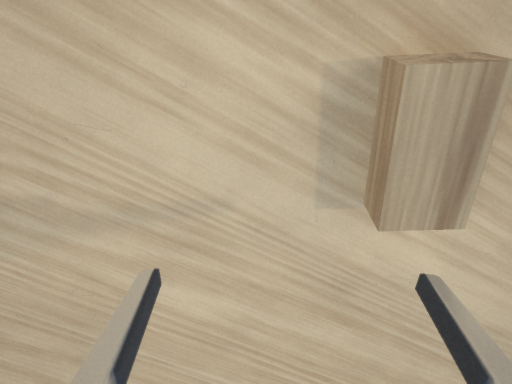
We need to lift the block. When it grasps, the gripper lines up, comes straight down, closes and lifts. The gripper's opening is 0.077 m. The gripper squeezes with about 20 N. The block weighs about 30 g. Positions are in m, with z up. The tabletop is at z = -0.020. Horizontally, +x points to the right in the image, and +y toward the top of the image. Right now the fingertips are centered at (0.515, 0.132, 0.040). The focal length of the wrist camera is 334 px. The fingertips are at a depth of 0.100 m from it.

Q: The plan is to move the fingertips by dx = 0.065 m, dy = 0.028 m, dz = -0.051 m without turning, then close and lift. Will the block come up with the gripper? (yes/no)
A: yes

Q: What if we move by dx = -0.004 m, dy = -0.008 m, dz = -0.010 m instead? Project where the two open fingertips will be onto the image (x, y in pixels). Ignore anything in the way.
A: (160, 271) and (388, 275)

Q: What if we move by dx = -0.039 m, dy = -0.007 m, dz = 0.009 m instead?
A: (21, 313) and (287, 318)

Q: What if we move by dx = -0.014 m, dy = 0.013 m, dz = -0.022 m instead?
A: (131, 201) and (357, 205)

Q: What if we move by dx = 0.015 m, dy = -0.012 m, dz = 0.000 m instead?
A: (213, 305) and (454, 309)

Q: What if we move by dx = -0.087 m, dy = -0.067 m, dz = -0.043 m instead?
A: (32, 313) and (181, 316)

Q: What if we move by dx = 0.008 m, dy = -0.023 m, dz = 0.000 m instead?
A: (193, 328) and (423, 332)
